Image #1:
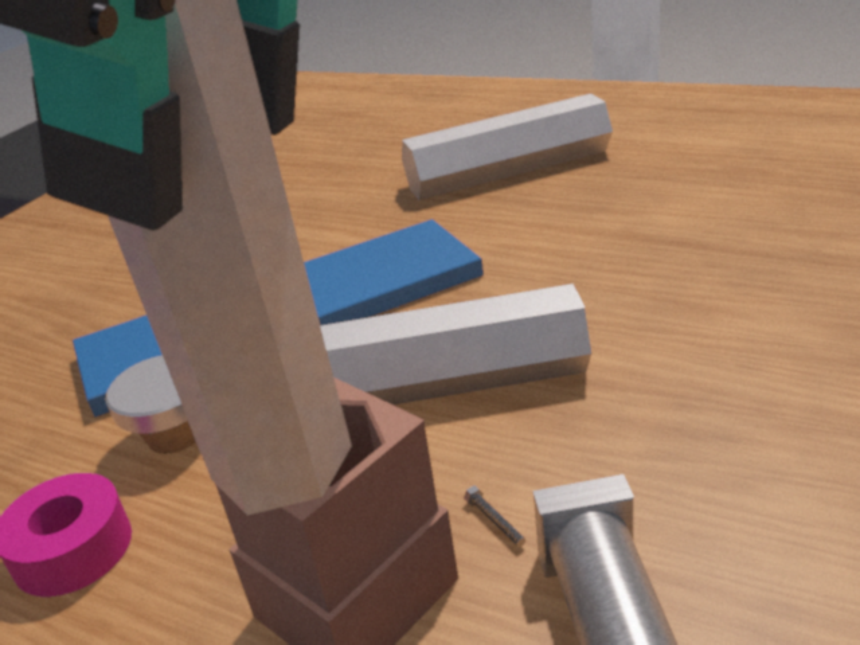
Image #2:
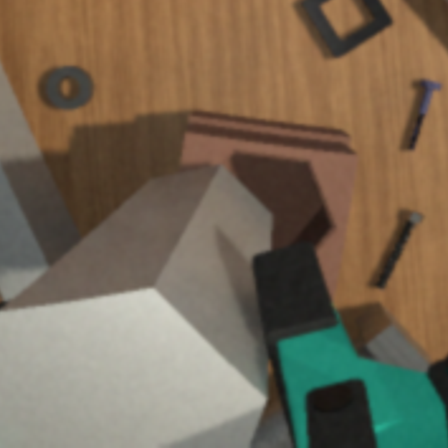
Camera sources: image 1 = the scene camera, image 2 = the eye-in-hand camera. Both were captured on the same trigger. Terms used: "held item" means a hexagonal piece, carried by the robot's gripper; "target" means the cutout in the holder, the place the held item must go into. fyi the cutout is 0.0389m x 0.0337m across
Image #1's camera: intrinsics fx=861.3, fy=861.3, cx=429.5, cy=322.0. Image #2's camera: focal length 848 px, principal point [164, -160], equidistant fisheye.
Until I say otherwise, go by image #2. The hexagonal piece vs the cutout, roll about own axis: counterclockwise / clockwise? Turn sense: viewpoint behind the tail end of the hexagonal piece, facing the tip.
counterclockwise

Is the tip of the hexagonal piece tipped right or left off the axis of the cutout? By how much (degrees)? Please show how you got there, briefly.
Tip at [200, 230]
50 mm back along its center line: [179, 276]
If it were straight, that would be at [185, 277]
The difference has a component of 6.0 px left
At about 4.95 px/mm, that's 6.0 / 4.95 = 1.2 mm
Its tail end leans asin(1.2 / 50) = 1° that way, so its tip points right
So: 1° right
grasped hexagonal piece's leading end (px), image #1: [281, 462]
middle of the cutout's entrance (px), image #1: [315, 439]
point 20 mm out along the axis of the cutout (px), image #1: [301, 383]
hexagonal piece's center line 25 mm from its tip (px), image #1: [258, 389]
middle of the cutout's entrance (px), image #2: [260, 218]
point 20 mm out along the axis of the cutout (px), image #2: [260, 233]
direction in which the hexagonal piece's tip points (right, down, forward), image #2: [0.13, 0.26, 0.96]
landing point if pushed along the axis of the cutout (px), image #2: [201, 226]
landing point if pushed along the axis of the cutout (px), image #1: [285, 476]
